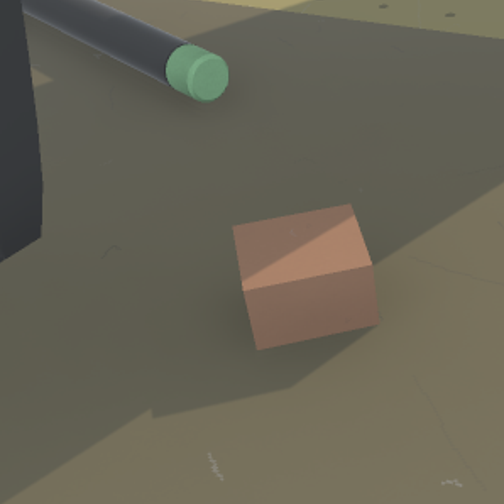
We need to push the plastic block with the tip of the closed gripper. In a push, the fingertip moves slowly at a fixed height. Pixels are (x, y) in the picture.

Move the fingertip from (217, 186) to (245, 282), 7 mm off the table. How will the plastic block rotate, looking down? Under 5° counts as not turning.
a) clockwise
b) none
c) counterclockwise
c
